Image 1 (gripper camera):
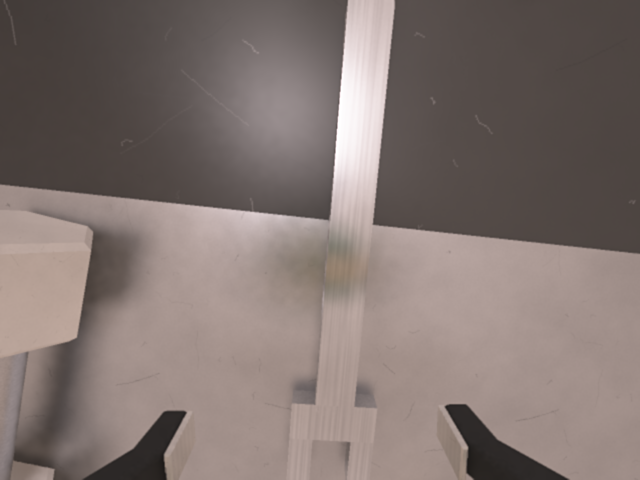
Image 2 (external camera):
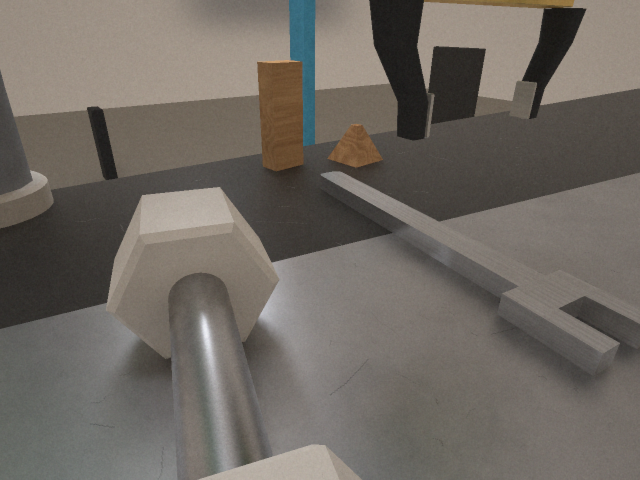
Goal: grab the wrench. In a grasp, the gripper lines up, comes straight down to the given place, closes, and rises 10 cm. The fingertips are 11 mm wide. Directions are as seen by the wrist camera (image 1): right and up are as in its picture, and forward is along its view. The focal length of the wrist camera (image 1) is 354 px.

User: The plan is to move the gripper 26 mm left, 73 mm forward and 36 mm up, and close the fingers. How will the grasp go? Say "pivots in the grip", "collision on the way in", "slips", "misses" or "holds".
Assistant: collision on the way in

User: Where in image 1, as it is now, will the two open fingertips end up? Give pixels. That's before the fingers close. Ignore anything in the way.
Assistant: [195, 285] and [343, 282]

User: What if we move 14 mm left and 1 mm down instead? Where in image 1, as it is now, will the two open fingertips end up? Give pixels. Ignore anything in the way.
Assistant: [153, 429] and [395, 424]

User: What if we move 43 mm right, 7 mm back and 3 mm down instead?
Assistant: [329, 448] and [585, 442]

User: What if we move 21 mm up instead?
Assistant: [195, 359] and [436, 354]

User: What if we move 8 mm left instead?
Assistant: [169, 425] and [411, 419]

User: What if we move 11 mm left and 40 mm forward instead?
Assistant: [203, 377] and [382, 373]
